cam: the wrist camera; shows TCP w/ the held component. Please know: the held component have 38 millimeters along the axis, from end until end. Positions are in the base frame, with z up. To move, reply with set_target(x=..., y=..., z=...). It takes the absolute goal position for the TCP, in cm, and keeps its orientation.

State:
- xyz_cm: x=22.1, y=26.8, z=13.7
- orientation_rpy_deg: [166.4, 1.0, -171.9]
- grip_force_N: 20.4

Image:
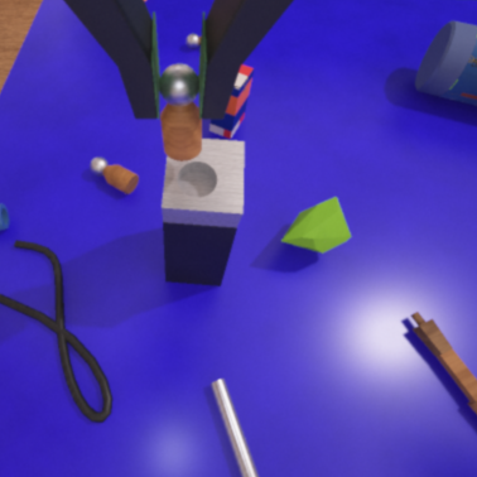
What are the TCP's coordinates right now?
x=22.1, y=26.8, z=13.7
